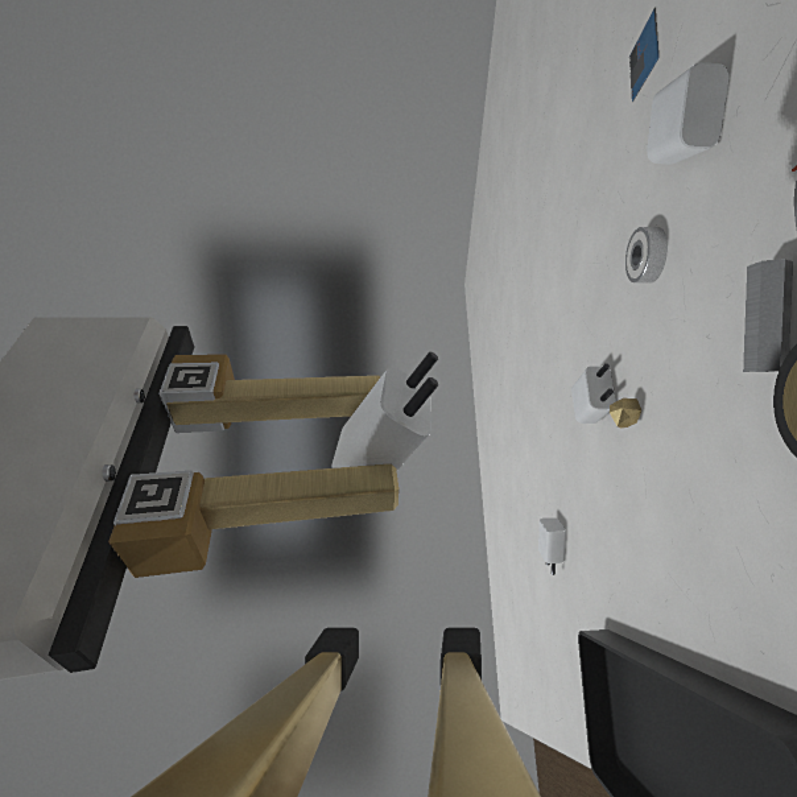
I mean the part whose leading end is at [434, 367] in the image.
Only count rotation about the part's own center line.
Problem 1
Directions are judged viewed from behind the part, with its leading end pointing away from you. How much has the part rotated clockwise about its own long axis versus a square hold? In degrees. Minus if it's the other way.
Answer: -14

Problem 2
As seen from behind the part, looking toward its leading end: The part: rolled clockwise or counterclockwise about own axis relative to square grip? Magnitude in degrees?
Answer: counterclockwise, 14°

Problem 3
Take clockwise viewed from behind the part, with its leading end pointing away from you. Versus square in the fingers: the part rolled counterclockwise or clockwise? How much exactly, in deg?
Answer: counterclockwise, 14°
